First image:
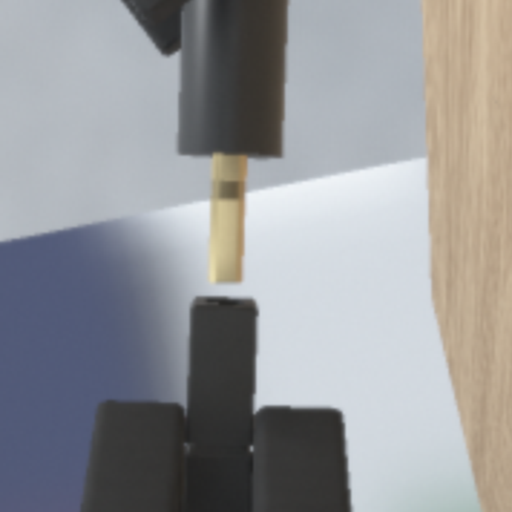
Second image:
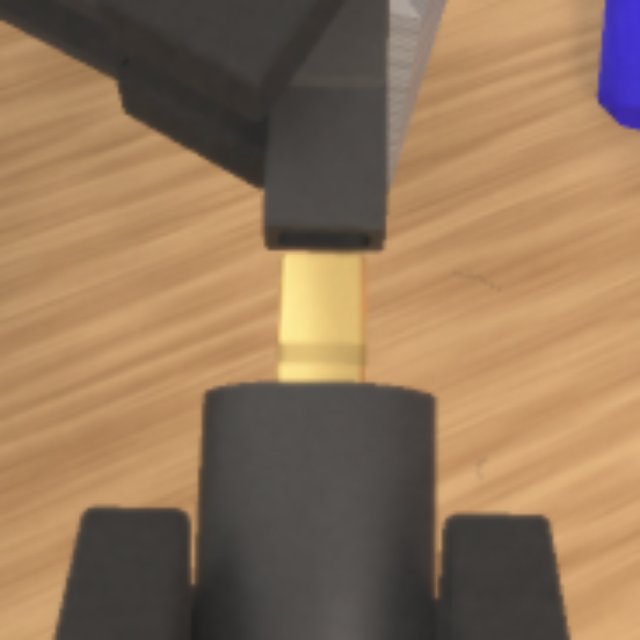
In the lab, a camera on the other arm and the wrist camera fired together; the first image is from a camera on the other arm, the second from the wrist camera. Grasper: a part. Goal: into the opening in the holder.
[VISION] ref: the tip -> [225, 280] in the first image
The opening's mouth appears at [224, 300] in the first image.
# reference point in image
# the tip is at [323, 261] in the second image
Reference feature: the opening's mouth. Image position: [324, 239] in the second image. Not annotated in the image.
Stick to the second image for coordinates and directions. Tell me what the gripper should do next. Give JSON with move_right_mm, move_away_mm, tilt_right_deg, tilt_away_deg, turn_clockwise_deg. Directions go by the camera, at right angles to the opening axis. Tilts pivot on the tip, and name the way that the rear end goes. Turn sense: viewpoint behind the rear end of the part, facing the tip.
{"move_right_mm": 0.0, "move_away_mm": 0.0, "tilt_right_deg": 0, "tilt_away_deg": 0, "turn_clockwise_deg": 0}
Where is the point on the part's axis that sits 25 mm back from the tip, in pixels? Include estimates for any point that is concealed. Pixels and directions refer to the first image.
[233, 47]
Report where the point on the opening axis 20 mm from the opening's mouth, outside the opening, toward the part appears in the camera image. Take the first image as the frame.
[231, 114]
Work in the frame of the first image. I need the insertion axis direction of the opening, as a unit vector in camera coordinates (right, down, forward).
[-0.04, 1.00, 0.02]
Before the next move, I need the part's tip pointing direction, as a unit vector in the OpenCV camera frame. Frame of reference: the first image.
[-0.04, 1.00, 0.02]
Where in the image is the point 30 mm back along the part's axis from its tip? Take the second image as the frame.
[315, 579]
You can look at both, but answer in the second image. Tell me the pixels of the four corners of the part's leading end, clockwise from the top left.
[281, 253], [365, 255], [364, 268], [282, 266]
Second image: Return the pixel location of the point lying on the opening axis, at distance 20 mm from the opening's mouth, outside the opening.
[319, 444]
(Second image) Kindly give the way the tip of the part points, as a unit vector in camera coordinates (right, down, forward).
[0.01, -0.93, 0.37]
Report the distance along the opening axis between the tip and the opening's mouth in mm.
2.2 mm
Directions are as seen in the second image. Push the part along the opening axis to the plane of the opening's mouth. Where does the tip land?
[324, 239]
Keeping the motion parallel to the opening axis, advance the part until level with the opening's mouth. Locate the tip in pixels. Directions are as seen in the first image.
[224, 300]
